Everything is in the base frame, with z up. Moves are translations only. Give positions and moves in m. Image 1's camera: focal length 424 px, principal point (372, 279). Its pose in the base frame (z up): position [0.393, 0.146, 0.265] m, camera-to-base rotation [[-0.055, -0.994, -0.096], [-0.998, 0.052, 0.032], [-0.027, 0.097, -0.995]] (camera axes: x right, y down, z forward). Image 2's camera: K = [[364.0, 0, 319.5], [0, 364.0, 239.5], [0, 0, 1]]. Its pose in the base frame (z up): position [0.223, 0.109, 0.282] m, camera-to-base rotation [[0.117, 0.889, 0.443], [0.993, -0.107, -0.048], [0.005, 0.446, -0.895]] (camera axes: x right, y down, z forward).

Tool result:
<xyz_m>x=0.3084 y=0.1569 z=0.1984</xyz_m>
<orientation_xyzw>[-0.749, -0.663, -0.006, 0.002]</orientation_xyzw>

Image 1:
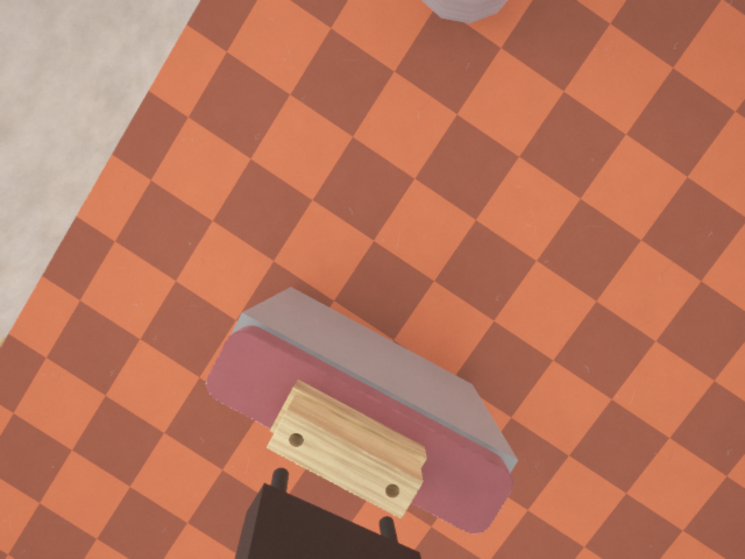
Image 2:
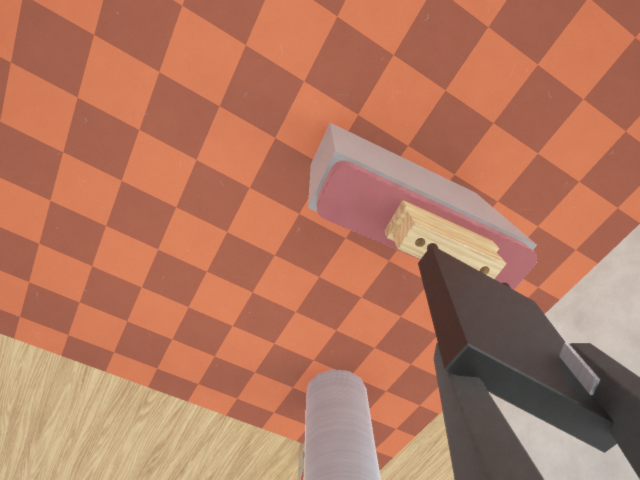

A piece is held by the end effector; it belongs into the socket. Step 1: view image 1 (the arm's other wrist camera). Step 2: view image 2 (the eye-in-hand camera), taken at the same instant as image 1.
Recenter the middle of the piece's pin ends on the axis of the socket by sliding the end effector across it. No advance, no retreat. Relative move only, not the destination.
x=0.0025 y=-0.0018 z=0.0000
